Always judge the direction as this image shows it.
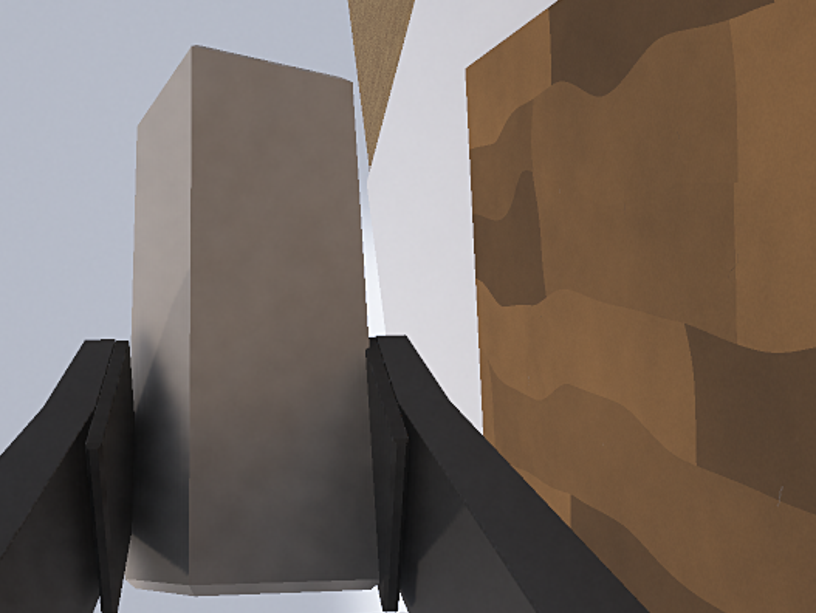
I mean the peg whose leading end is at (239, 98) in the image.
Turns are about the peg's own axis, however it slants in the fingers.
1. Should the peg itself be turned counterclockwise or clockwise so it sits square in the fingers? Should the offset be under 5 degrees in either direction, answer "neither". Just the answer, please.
counterclockwise

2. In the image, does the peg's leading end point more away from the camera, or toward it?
away

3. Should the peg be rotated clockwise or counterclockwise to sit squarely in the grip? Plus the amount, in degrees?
24 degrees counterclockwise
